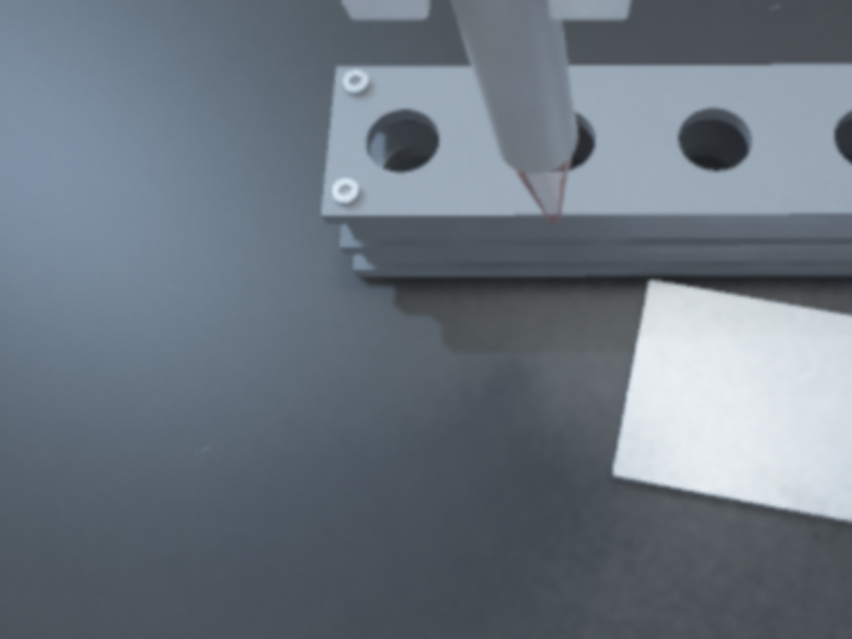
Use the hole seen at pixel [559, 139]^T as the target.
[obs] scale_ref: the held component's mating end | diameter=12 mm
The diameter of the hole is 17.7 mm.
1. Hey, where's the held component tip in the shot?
(554, 218)

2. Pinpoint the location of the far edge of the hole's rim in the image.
(557, 108)

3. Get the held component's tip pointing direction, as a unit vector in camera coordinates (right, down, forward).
[0.07, 0.27, 0.96]

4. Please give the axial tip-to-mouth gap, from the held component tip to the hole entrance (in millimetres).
24.8 mm

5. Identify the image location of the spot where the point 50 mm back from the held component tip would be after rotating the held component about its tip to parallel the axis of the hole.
(543, 41)

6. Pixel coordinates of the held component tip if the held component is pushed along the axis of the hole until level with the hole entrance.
(557, 273)

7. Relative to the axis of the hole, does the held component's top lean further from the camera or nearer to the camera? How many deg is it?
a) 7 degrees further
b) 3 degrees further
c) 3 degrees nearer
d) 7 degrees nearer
c

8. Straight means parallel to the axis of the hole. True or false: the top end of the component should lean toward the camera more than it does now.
False

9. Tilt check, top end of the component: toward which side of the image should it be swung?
Right

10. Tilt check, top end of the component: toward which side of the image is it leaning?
Left

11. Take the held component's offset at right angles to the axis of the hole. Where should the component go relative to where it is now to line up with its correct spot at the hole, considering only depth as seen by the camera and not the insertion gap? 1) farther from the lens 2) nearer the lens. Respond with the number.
1

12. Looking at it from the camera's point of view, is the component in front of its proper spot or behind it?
front

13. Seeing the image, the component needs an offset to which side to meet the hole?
The right
